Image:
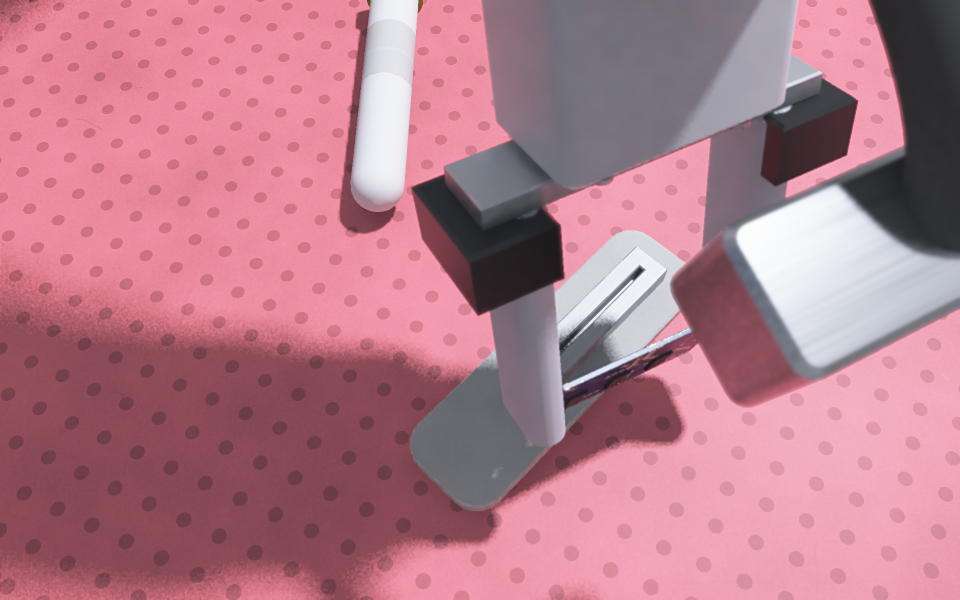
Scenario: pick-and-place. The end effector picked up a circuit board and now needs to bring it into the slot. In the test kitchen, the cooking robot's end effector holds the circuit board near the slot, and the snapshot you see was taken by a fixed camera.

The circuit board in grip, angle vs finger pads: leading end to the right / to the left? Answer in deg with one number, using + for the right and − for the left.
-2

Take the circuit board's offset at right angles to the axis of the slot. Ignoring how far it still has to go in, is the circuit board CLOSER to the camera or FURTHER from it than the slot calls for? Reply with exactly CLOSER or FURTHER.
CLOSER

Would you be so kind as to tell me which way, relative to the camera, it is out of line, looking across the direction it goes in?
Toward the camera

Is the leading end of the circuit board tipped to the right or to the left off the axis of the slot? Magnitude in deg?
10° left

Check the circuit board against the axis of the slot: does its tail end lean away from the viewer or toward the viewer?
toward

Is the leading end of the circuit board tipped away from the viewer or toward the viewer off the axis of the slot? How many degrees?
3° away

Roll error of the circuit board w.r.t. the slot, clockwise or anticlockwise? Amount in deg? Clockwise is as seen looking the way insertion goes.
19° clockwise

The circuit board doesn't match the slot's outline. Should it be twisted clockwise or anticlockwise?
anticlockwise

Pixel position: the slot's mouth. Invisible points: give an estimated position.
(589, 320)

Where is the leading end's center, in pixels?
(613, 384)

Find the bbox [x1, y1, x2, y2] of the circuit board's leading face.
[537, 348, 686, 421]

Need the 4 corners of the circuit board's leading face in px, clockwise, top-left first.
(537, 416), (683, 348), (686, 353), (539, 421)

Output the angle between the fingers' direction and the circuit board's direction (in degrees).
28

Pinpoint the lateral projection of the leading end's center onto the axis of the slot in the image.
(592, 308)

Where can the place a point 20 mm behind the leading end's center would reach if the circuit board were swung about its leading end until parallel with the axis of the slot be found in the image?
(622, 357)

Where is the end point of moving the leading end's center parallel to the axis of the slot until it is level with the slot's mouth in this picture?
(610, 394)

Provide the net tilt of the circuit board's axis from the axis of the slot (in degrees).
10
